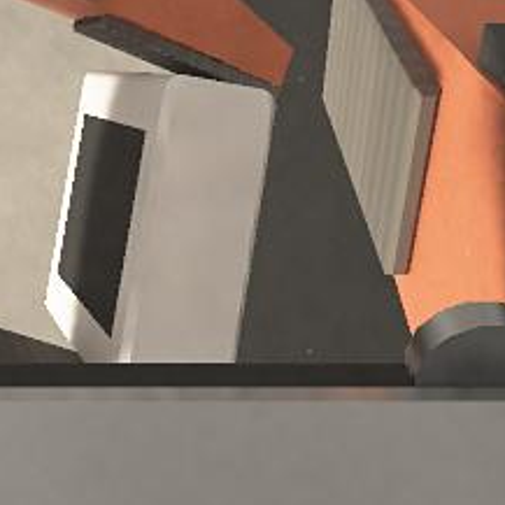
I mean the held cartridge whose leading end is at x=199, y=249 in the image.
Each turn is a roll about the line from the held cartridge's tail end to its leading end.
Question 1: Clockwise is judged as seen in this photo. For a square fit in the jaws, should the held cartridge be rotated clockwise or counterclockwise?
Clockwise
